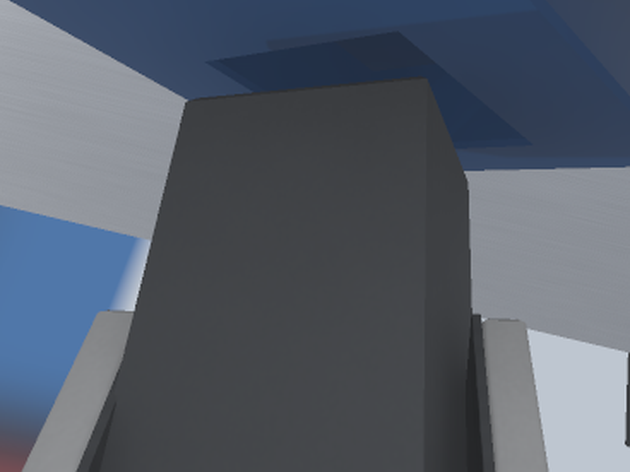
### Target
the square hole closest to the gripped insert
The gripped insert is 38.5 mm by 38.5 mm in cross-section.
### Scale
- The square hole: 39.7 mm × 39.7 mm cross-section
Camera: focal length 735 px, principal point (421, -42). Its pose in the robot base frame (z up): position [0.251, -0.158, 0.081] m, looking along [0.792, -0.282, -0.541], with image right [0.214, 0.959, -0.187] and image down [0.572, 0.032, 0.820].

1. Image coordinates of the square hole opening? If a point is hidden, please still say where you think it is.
(371, 104)

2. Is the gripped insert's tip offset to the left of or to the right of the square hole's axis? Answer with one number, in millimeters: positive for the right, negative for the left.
-3.7

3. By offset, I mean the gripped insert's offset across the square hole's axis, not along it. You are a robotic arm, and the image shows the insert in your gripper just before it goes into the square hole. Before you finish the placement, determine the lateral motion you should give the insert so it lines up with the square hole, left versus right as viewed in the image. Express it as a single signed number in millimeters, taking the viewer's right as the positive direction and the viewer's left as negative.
+3.7 mm

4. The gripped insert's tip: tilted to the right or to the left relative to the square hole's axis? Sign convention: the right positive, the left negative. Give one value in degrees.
-9

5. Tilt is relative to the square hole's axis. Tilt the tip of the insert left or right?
Right

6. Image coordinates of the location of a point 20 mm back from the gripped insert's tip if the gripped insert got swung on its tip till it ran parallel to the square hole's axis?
(308, 260)

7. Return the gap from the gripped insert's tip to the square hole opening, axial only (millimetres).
6.2

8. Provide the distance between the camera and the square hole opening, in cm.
13.0 cm

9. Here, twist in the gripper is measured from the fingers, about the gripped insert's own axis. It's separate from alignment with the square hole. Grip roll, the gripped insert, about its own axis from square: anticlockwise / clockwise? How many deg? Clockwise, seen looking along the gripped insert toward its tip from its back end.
14 deg anticlockwise

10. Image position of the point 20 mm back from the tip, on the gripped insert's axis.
(329, 258)

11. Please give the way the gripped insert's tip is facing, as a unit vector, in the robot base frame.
[0.07, -0.19, -0.98]

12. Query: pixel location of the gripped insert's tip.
(340, 139)

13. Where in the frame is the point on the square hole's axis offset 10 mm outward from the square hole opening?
(357, 160)

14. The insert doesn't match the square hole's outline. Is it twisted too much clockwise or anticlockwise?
clockwise

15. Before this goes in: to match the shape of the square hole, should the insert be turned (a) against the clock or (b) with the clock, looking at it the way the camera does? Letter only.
a

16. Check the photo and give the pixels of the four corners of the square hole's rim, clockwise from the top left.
(212, 63), (396, 35), (526, 143), (353, 151)

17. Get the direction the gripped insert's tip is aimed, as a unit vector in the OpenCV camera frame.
[0.01, -0.77, 0.64]

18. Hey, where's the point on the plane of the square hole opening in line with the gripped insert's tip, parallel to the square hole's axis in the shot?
(348, 106)

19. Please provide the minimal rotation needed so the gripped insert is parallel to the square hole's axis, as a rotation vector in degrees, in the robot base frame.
[11, 4, 0]

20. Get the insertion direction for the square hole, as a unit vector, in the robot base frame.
[0.00, 0.00, -1.00]

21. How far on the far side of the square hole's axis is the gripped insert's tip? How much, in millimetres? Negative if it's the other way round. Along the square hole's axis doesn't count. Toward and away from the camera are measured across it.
3.5

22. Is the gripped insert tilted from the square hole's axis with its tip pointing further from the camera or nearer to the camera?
Further

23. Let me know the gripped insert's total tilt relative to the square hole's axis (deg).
12
